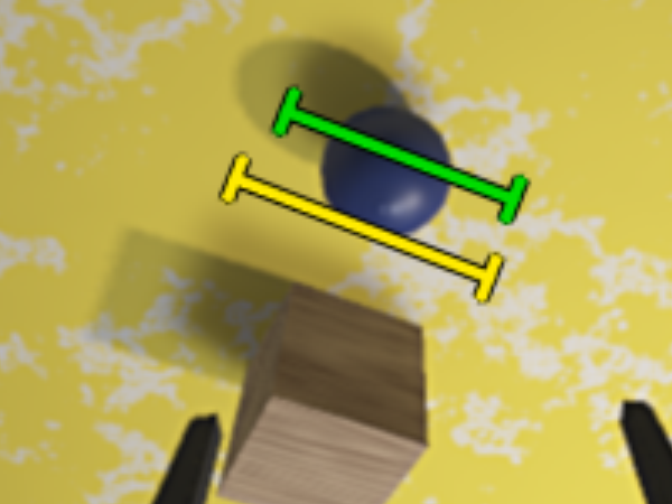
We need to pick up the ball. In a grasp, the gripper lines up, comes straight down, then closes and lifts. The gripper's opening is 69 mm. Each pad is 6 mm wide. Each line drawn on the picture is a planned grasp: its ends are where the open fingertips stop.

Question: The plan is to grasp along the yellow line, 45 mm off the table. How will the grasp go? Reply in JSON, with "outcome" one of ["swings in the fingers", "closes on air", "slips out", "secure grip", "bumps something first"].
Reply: {"outcome": "closes on air"}
